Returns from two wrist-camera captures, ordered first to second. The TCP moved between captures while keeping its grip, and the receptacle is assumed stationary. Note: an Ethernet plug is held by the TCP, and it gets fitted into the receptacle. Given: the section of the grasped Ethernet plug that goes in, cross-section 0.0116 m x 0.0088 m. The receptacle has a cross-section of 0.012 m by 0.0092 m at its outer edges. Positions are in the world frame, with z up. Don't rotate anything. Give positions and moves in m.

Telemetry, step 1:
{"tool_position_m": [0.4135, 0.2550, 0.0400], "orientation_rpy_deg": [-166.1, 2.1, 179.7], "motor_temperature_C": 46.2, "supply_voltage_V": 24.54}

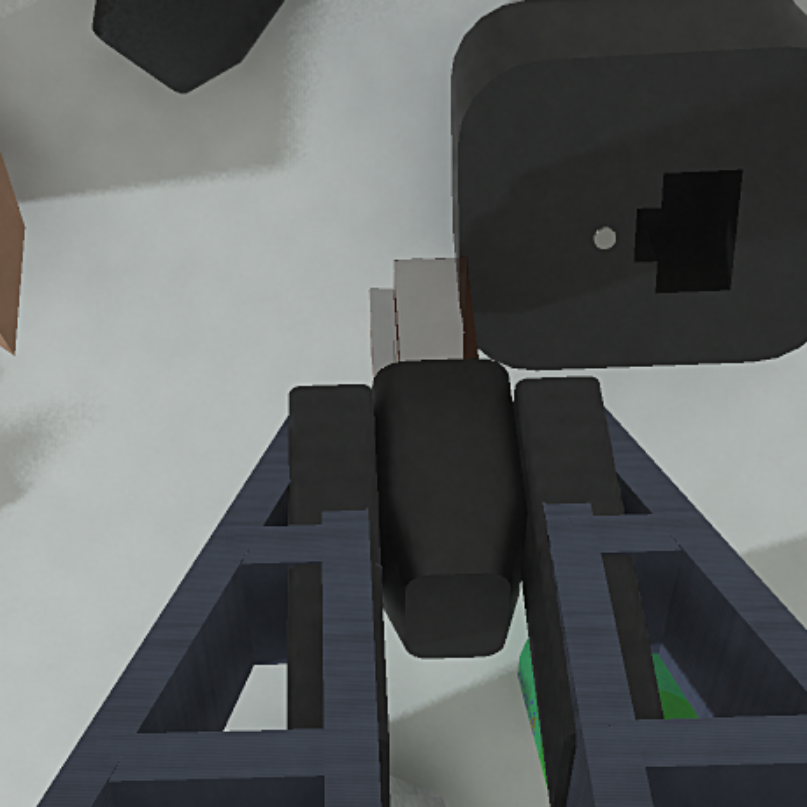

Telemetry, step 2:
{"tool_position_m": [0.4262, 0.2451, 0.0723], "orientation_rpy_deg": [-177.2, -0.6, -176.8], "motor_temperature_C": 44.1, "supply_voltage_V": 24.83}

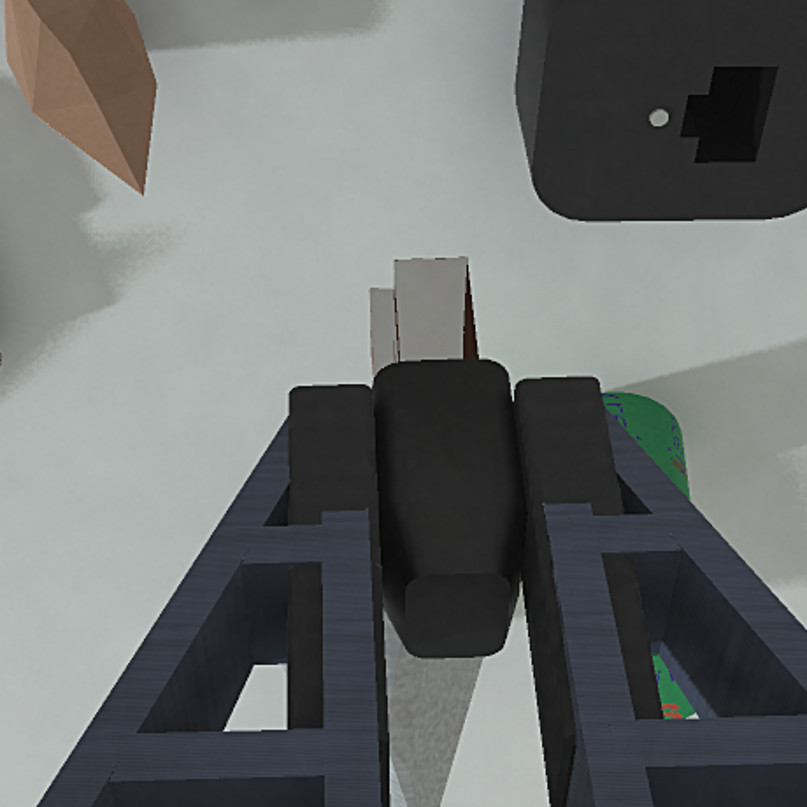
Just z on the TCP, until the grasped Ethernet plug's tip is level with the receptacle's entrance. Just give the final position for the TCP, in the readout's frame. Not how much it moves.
[0.4262, 0.2451, 0.0360]
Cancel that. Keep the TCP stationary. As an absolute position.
[0.4262, 0.2451, 0.0723]
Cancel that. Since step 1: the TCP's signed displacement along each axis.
[0.0127, -0.0099, 0.0323]
